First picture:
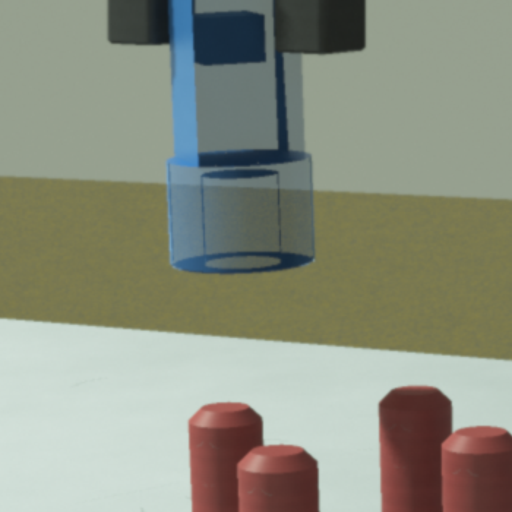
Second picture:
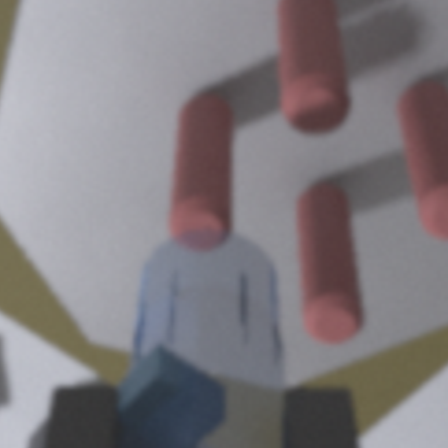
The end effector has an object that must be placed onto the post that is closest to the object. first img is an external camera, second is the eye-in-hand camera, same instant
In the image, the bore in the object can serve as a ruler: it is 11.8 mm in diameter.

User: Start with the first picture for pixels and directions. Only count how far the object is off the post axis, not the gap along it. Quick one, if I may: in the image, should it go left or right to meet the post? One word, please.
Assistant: left

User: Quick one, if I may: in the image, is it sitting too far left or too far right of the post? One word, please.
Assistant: right

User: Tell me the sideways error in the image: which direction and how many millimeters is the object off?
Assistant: Right, 4 mm

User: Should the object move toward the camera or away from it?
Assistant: toward
